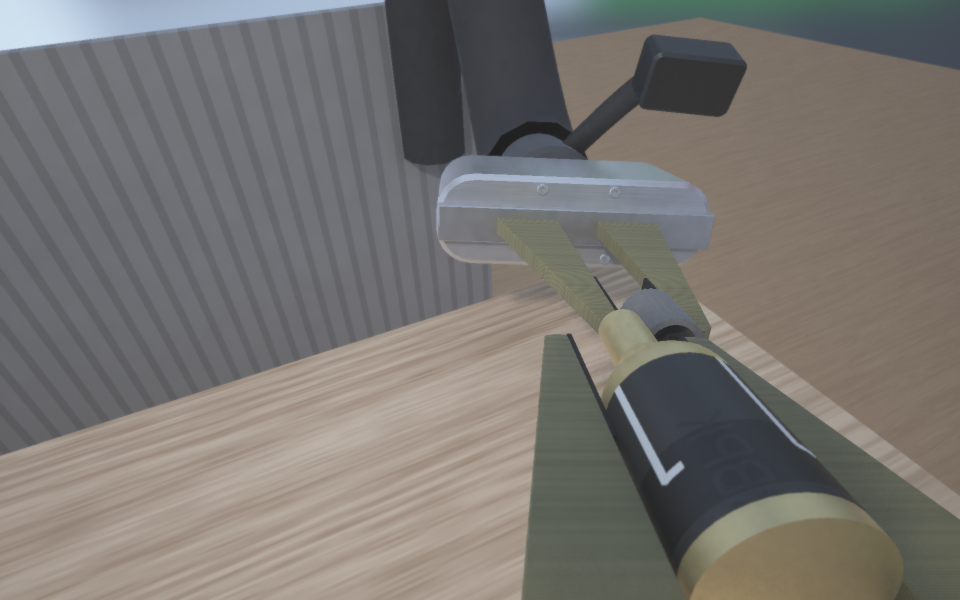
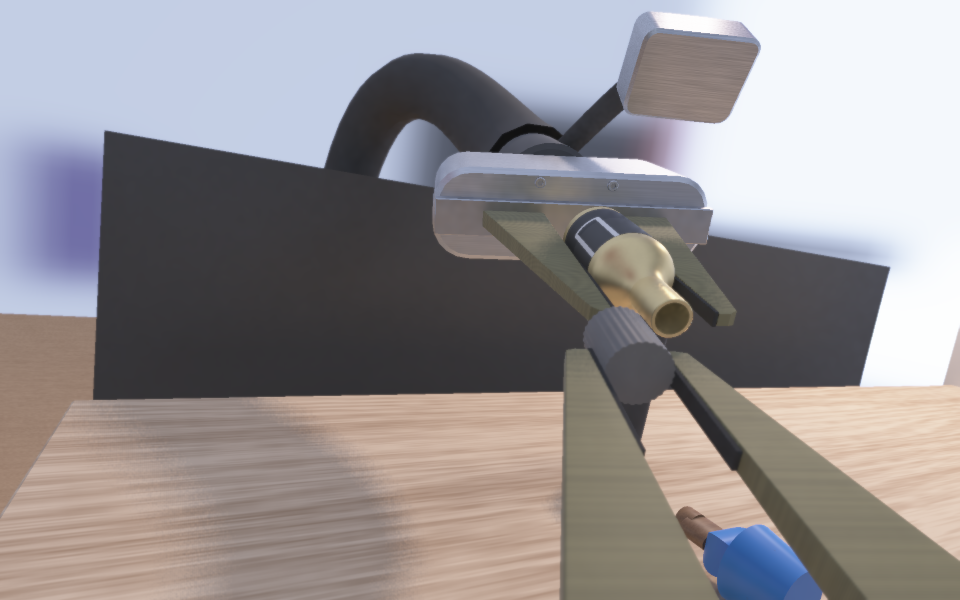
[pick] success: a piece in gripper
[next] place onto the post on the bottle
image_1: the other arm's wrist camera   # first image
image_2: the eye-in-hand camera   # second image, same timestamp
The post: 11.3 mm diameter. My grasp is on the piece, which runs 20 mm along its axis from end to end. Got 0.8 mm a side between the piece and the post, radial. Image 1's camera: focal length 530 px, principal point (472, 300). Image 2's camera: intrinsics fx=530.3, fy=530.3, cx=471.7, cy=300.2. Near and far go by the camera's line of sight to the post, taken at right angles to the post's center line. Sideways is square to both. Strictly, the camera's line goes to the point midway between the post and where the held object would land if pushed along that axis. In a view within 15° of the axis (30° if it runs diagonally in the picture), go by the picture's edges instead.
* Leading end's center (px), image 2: (614, 335)
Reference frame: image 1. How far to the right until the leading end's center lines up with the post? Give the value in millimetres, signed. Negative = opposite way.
-8.1
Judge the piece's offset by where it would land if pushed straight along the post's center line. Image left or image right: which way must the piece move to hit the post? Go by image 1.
Image left
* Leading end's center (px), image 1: (672, 346)
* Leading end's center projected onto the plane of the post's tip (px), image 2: (614, 334)
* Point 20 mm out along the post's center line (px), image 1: (599, 297)
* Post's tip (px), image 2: (672, 318)
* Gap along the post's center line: 0.2 mm
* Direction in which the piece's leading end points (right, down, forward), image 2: [-0.04, -0.38, 0.92]
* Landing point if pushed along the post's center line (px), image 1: (672, 347)
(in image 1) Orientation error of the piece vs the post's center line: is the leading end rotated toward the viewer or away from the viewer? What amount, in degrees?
1° toward
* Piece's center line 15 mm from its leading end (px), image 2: (632, 362)
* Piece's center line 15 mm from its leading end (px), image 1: (652, 321)
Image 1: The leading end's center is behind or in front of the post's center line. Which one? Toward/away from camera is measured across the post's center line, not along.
Behind
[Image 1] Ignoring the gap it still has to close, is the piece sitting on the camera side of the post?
No
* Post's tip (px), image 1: (620, 328)
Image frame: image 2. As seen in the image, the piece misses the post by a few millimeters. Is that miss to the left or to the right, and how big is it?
To the left, 14.4 mm
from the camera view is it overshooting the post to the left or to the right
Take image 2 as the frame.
to the left
